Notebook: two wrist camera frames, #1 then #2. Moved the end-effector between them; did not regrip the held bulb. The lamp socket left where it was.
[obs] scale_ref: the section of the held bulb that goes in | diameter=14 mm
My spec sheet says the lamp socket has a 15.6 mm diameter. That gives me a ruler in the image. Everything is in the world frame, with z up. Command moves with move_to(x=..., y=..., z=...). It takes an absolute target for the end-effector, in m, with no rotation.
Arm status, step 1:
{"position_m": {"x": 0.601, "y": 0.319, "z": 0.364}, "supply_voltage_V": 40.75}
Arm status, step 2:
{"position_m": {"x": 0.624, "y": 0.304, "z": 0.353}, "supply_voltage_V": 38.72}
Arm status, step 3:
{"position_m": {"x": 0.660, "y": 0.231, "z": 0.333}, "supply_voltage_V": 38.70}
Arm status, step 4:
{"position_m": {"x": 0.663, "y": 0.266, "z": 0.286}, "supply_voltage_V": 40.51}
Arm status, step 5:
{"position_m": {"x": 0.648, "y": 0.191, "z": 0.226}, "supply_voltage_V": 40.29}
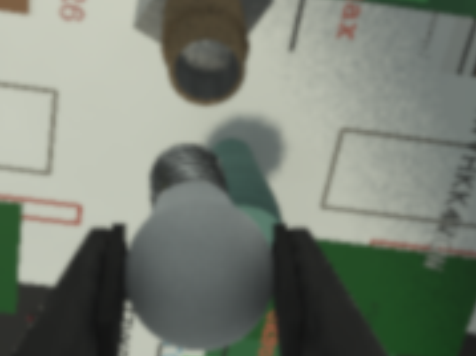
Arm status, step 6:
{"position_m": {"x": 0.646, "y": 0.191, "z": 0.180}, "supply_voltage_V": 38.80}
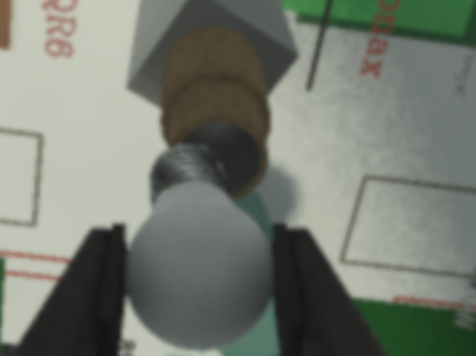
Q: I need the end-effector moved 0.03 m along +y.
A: move_to(x=0.646, y=0.221, z=0.180)
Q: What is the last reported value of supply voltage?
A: 38.80 V
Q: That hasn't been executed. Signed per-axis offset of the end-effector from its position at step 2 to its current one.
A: {"x": 0.022, "y": -0.113, "z": -0.173}
